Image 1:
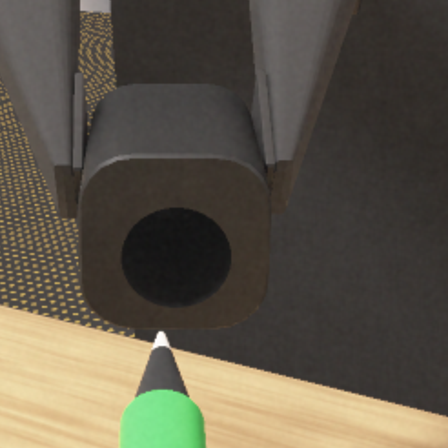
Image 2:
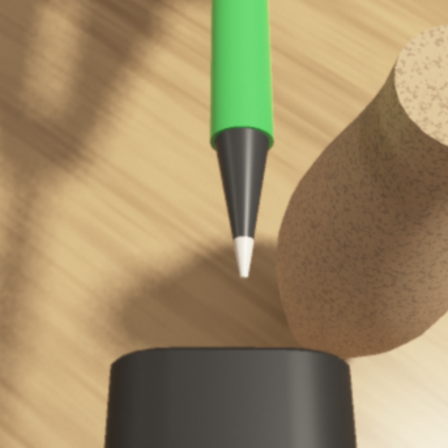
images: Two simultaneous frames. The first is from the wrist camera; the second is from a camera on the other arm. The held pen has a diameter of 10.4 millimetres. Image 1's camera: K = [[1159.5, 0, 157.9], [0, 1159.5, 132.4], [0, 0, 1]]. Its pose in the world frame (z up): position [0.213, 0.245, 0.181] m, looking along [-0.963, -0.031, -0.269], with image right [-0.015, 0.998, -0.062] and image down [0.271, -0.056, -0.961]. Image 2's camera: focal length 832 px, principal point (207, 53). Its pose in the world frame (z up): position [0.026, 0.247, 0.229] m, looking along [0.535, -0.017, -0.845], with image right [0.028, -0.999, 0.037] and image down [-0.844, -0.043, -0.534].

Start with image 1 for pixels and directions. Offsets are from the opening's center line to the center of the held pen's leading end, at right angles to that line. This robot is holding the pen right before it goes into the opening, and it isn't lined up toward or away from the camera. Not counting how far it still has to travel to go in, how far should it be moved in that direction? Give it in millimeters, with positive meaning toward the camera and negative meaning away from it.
+4.2 mm

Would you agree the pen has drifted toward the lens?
No

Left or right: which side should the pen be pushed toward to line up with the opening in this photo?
right

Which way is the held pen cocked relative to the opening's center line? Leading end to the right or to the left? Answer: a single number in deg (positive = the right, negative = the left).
0
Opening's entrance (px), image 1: (176, 258)
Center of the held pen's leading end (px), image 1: (161, 335)
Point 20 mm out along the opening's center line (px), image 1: (178, 321)
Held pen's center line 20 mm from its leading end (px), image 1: (162, 414)
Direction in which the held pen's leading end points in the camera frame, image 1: [0.00, -0.33, 0.94]
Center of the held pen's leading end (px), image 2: (243, 277)
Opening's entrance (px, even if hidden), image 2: (227, 385)
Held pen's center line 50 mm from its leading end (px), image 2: (239, 11)
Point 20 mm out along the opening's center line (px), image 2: (227, 240)
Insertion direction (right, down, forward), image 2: [-0.01, 0.81, -0.59]
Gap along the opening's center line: 16.1 mm
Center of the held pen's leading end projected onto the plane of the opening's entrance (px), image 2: (245, 393)
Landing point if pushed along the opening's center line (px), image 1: (160, 283)

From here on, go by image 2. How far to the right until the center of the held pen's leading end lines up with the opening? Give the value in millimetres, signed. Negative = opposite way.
-2.3

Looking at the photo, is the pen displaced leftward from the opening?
No
